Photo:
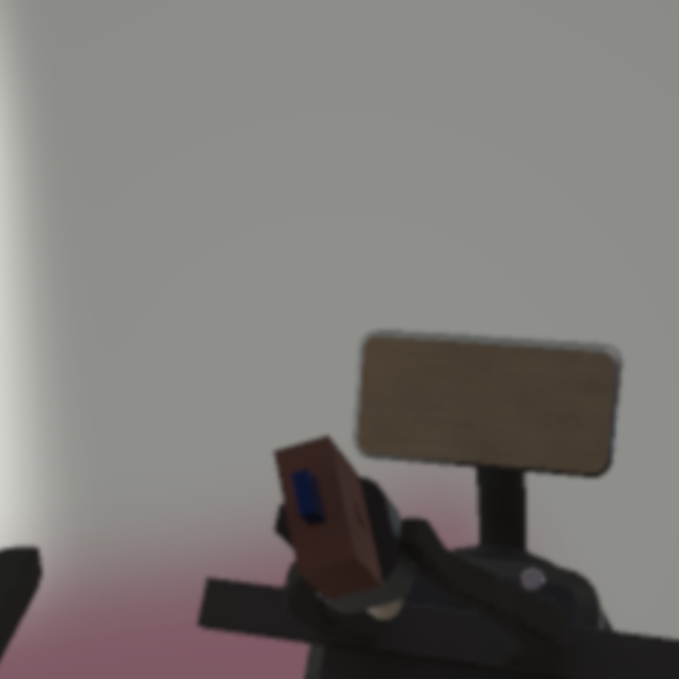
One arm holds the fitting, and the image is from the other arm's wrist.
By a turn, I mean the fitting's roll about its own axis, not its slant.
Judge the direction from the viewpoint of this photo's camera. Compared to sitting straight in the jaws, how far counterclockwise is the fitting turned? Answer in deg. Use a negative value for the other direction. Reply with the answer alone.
22
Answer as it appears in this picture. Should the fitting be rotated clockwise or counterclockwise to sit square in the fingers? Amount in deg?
22 degrees clockwise
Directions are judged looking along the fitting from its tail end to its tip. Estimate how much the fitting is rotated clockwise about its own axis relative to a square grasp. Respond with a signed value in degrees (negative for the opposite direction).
22
